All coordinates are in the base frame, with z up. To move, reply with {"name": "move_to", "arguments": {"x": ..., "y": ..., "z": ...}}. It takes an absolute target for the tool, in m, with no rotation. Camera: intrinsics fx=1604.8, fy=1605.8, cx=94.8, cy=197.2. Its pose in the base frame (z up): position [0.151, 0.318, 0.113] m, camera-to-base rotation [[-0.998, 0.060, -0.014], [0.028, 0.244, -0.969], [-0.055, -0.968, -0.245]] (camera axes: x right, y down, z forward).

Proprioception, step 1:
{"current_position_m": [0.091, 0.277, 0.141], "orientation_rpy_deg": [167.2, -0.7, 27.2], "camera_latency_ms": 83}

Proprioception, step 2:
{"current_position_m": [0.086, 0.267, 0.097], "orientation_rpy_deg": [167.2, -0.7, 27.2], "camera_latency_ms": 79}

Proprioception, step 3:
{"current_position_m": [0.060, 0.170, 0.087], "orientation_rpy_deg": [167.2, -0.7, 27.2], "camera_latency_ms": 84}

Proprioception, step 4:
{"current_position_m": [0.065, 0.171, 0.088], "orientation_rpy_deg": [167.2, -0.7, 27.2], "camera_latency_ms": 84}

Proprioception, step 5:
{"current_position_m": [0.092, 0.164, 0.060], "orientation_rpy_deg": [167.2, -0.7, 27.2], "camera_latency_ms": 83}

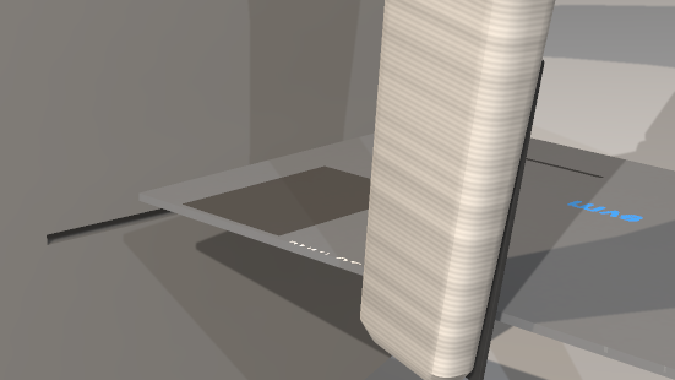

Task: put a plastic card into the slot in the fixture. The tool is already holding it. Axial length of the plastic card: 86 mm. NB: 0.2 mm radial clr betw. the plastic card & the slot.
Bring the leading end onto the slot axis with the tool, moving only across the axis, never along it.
{"name": "move_to", "arguments": {"x": 0.095, "y": 0.166, "z": 0.053}}
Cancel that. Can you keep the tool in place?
{"name": "move_to", "arguments": {"x": 0.092, "y": 0.164, "z": 0.060}}
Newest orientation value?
[167.2, -0.7, 27.2]
